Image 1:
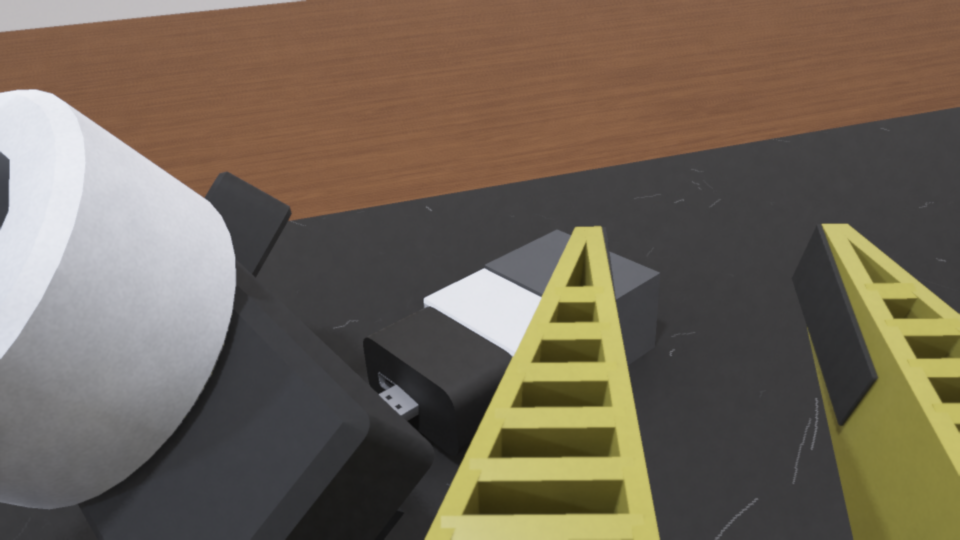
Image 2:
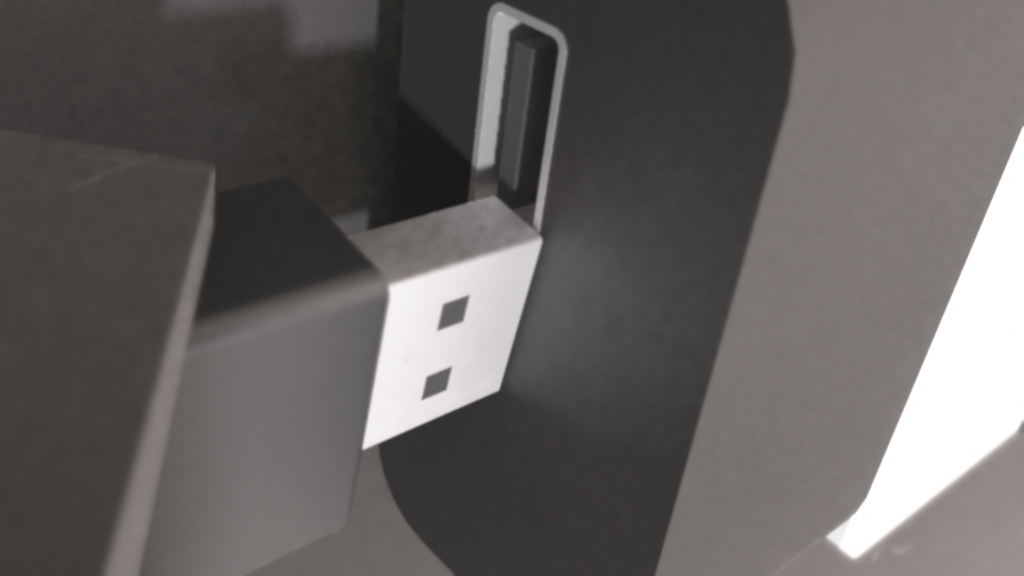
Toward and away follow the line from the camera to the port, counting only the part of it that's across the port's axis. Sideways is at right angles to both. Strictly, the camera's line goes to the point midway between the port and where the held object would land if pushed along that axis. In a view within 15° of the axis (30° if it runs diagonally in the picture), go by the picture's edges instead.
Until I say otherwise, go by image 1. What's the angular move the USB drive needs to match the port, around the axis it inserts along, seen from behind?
8 degrees counterclockwise

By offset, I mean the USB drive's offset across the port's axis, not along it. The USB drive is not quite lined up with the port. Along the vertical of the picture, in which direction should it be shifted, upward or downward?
Upward

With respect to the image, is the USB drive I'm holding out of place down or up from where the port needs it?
down

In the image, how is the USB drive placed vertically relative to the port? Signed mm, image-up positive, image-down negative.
-6.2 mm

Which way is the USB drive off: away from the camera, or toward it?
toward
